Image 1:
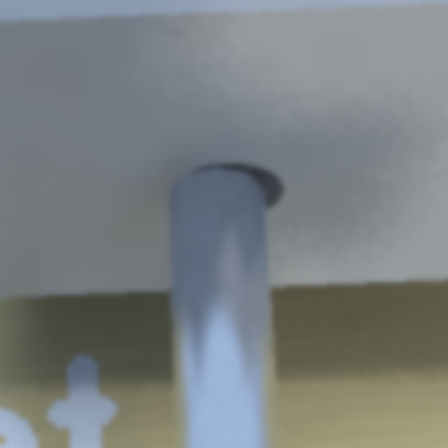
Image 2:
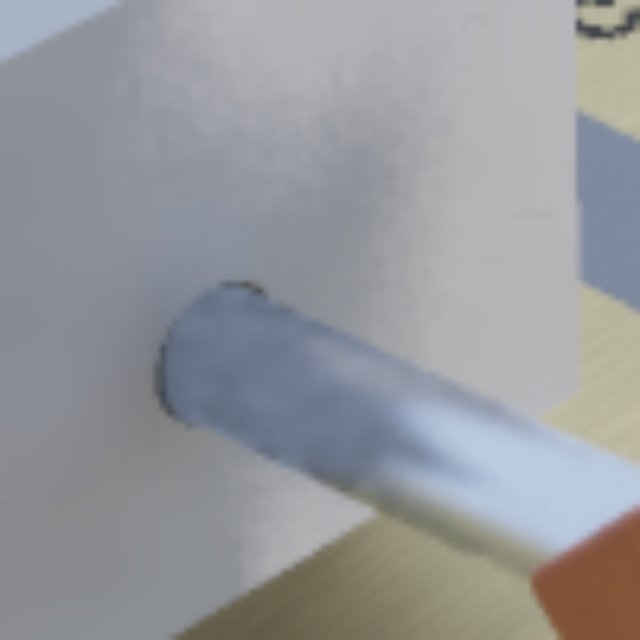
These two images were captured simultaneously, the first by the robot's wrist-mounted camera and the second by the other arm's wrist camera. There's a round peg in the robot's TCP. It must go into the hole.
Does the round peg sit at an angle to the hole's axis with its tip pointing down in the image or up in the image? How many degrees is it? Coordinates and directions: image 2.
Down, 6 deg

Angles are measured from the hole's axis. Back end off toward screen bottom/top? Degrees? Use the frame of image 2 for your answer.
Toward screen top, 6°

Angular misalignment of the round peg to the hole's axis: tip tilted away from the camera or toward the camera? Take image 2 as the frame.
Away

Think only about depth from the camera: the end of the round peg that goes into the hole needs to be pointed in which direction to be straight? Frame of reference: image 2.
Toward the camera

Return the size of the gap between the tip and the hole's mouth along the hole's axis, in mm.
1.8 mm

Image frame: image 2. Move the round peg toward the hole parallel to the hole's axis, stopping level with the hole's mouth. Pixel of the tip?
(198, 342)

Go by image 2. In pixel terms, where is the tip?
(216, 354)

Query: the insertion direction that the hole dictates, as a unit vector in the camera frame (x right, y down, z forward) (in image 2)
[-0.71, -0.50, 0.50]

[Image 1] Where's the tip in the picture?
(216, 198)

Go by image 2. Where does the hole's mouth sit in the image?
(216, 353)

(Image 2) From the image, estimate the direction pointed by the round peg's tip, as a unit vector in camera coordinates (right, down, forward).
[-0.73, -0.39, 0.56]

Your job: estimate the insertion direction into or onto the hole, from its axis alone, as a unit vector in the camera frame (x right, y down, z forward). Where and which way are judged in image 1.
[-0.04, -0.94, 0.35]

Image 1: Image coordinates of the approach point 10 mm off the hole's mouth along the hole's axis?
(233, 280)

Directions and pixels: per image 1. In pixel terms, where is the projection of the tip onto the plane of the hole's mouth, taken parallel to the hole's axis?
(216, 182)

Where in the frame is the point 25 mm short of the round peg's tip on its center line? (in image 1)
(226, 420)

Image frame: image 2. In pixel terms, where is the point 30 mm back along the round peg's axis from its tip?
(543, 506)

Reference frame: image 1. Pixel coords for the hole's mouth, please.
(231, 190)

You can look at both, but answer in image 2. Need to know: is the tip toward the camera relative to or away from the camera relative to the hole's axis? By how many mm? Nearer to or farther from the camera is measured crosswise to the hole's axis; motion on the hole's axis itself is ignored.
Toward, 2.1 mm

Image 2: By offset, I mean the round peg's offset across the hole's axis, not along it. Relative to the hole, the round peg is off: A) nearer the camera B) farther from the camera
A
